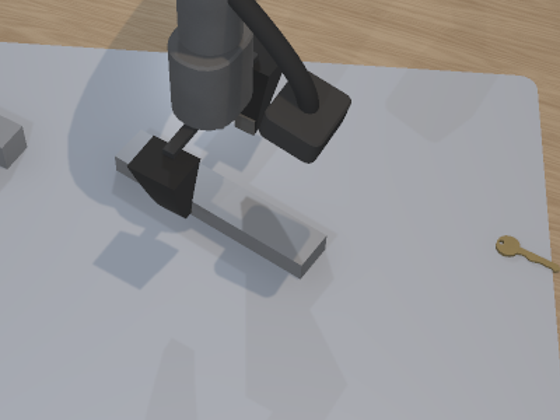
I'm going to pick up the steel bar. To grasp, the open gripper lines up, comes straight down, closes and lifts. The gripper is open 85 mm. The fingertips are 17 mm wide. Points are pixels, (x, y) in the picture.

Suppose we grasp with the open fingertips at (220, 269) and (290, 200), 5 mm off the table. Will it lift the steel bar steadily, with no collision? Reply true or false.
false
